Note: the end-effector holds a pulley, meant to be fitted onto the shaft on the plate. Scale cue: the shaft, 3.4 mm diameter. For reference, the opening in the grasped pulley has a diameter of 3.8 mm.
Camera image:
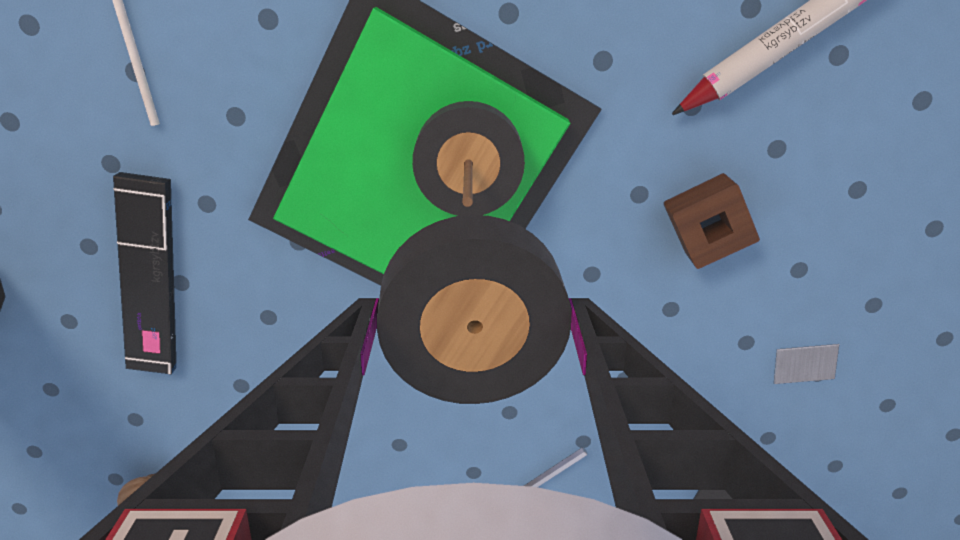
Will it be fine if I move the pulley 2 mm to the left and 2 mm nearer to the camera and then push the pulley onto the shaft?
Not yet. Swing the pulley's back end 3° to the left and 4° nearer to the camera, pivoting on its leading end. Then make that move, and guide it straight on.
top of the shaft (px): (467,201)
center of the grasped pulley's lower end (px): (471,296)
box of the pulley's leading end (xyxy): [380, 213, 561, 370]
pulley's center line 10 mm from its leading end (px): (473,317)
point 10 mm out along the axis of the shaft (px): (467,211)
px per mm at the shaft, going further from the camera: 2.7
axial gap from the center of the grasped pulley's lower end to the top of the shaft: 70 mm
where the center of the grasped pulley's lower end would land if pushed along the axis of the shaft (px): (472,206)
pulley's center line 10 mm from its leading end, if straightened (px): (471,315)
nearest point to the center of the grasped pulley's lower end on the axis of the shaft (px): (465,290)
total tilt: 5°
